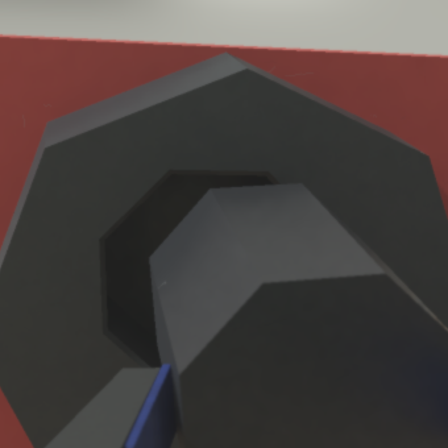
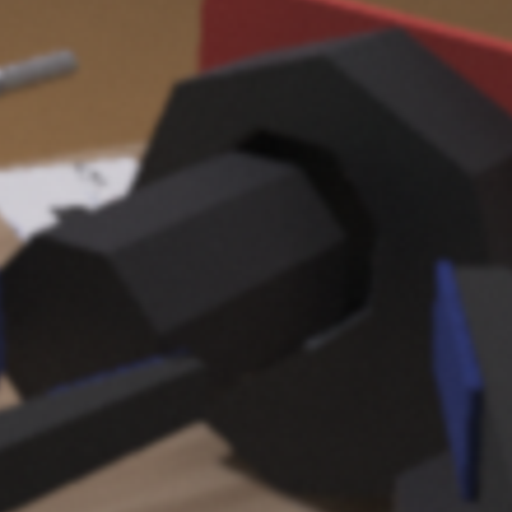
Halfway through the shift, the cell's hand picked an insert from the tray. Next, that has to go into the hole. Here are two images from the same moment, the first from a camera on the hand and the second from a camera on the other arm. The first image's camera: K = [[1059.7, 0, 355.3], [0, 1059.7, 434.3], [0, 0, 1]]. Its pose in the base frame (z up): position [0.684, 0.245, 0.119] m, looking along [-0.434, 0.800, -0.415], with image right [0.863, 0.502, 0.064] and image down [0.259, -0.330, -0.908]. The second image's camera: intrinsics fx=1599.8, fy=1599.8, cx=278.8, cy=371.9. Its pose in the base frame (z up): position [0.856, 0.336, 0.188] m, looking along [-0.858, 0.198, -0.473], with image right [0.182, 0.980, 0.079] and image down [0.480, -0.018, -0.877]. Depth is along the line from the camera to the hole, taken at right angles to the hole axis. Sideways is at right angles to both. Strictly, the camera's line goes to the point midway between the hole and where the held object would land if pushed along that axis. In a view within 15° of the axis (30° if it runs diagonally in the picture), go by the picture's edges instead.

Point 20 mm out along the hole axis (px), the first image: (233,320)
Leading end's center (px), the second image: (262,253)
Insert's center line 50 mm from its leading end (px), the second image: (88,340)
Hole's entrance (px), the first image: (218,286)
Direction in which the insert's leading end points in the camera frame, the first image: [-0.24, -0.42, 0.88]
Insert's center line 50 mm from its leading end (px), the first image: (321,404)
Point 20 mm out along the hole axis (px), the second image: (225,268)
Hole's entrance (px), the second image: (285,238)
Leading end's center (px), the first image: (261,293)
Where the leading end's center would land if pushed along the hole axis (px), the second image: (309,230)
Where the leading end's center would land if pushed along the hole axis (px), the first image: (247,268)

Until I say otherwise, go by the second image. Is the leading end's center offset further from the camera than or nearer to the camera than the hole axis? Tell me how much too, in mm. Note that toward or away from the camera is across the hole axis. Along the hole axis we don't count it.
Nearer, 6.5 mm

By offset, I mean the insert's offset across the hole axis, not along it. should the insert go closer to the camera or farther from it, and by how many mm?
farther from the camera, 6.5 mm
